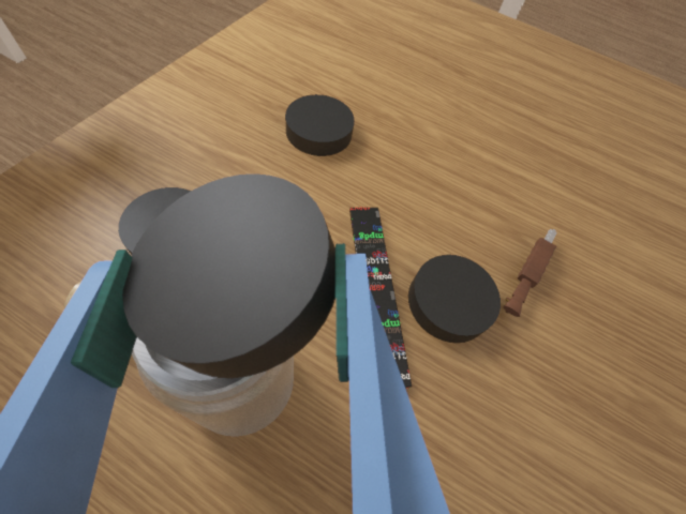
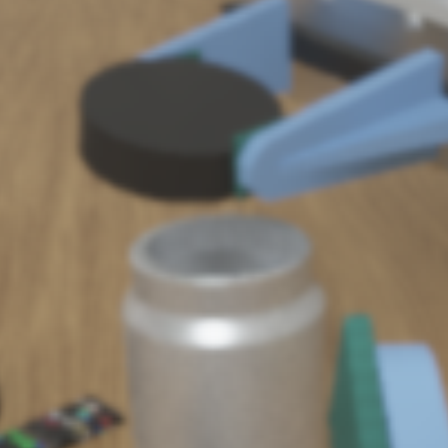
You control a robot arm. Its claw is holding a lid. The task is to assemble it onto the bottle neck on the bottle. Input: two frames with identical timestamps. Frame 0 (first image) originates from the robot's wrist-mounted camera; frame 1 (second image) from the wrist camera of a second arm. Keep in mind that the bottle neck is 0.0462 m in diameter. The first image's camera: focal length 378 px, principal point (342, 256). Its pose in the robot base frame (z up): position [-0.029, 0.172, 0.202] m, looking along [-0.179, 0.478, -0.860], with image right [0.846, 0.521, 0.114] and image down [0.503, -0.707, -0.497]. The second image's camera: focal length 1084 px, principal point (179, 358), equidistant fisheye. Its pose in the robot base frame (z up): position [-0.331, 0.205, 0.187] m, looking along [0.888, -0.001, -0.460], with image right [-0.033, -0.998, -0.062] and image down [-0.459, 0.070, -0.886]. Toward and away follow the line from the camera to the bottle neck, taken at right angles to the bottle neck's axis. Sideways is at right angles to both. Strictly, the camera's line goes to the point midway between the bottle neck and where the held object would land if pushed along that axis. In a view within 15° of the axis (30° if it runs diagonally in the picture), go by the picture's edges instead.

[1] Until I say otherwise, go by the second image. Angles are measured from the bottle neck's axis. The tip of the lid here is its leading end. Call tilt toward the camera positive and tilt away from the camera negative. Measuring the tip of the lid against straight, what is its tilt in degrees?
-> -14°

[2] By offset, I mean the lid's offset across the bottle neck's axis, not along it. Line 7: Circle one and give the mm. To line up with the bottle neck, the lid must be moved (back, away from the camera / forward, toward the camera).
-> Forward, toward the camera, 10.2 mm

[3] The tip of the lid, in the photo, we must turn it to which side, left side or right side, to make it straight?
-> right

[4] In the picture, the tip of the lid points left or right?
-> left
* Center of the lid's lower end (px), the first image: (247, 281)
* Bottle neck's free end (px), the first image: (208, 317)
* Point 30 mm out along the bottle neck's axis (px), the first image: (184, 273)
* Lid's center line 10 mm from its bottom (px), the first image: (231, 263)
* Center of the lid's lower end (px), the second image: (176, 150)
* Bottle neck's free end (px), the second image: (220, 243)
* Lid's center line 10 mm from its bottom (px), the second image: (180, 115)
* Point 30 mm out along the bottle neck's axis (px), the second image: (214, 129)
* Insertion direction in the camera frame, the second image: [0.06, 0.89, 0.46]
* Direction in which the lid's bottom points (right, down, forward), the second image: [-0.09, 0.74, 0.66]
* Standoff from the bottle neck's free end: 22.2 mm
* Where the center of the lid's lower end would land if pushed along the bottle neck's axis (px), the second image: (182, 231)
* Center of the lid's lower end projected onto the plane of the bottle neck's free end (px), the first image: (254, 312)

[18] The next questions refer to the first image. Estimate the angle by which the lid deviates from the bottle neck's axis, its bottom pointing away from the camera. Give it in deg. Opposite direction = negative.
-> -8

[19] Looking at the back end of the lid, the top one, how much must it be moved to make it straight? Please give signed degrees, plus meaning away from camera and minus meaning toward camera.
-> -8°
